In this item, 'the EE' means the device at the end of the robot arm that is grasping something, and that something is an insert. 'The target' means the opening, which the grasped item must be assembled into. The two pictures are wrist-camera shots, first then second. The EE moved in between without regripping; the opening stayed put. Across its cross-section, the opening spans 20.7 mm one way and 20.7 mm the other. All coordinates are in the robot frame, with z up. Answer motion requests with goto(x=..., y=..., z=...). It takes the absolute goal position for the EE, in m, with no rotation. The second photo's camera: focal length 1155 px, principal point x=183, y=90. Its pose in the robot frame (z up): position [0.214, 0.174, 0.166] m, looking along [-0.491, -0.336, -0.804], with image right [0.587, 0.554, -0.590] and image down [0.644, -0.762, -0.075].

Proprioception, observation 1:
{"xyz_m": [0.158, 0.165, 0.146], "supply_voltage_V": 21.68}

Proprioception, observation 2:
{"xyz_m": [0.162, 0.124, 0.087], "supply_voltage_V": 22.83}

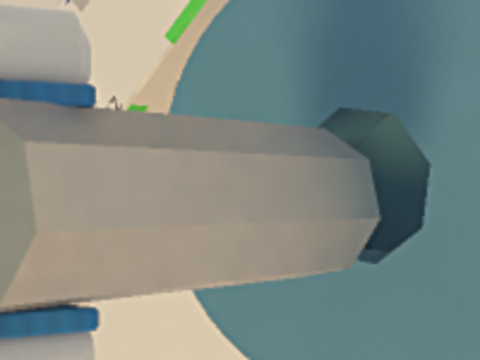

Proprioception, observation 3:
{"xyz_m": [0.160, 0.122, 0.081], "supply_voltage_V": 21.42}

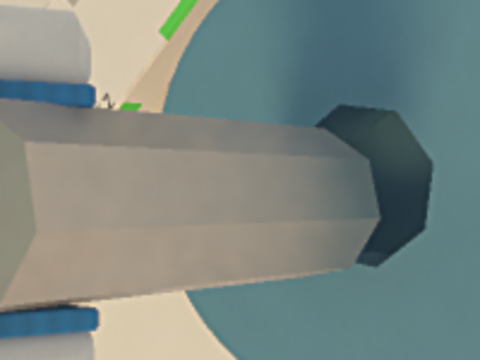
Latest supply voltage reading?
21.42 V
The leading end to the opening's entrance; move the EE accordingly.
goto(x=0.160, y=0.125, z=0.073)
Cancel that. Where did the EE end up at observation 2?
[0.162, 0.124, 0.087]
